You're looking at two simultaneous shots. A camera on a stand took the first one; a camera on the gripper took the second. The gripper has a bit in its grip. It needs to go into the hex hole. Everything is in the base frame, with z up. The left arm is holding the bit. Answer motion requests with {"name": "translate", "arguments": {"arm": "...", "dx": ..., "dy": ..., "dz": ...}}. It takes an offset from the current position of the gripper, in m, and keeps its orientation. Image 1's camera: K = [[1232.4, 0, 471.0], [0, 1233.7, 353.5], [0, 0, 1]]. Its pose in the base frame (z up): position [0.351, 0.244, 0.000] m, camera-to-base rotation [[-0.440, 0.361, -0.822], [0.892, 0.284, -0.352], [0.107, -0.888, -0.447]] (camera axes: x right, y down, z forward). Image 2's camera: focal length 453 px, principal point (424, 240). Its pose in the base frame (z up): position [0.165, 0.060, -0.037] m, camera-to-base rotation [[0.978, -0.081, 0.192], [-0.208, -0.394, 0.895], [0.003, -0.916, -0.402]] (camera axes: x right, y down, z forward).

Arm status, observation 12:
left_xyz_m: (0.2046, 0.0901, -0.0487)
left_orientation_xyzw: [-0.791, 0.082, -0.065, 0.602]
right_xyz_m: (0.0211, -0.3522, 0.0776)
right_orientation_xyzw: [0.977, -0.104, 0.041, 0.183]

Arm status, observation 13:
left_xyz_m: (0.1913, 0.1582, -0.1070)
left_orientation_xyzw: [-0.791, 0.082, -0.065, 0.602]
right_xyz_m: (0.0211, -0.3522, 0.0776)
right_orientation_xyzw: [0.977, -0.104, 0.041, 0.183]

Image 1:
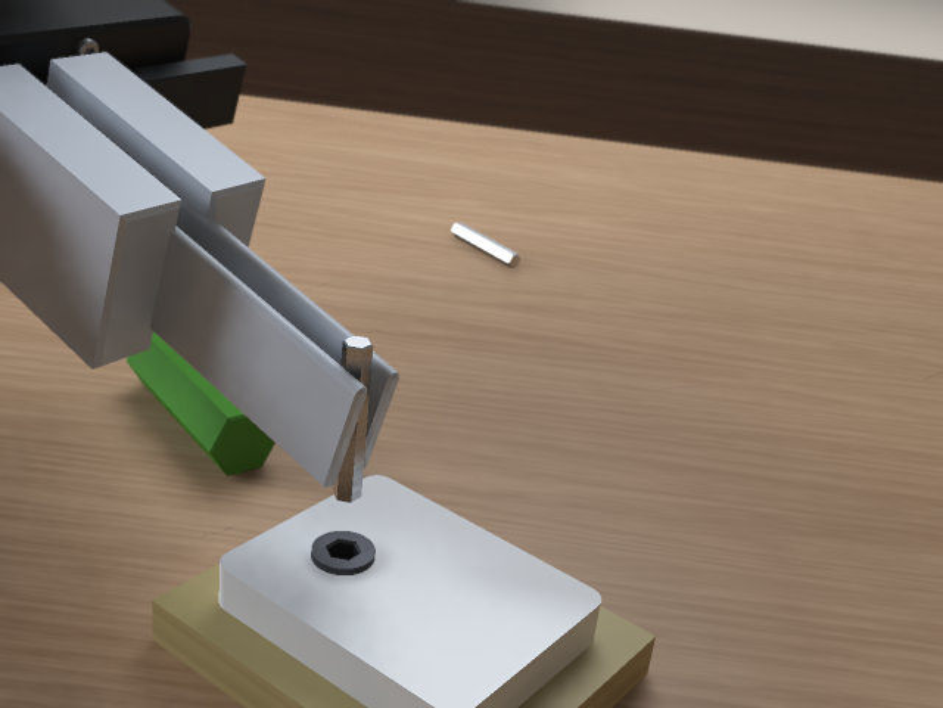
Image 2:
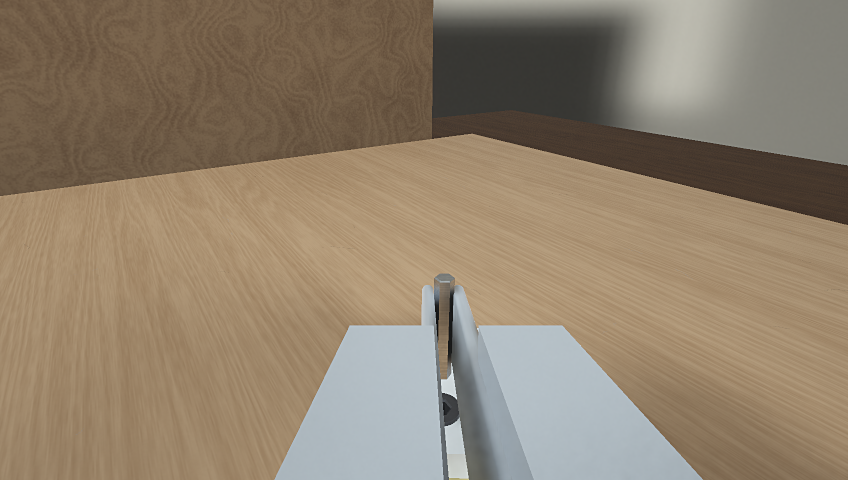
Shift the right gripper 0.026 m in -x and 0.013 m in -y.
{"name": "translate", "arguments": {"arm": "right", "dx": -0.0260, "dy": -0.0130, "dz": 0.0000}}
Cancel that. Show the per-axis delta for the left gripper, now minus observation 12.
(-0.0133, 0.0681, -0.0583)
